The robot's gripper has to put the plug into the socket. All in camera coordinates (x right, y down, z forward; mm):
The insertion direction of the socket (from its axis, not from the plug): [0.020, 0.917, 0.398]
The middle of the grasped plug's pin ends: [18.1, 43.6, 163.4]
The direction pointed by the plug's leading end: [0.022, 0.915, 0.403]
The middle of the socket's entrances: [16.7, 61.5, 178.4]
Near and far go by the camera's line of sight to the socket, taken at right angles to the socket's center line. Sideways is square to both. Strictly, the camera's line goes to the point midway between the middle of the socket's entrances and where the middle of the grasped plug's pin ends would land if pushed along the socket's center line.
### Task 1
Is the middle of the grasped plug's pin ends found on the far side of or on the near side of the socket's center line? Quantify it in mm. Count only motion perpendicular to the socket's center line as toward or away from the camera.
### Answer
6 mm to the near side
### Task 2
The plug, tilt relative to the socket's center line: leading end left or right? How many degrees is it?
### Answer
0°
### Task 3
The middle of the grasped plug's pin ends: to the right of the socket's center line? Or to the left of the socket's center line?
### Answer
right
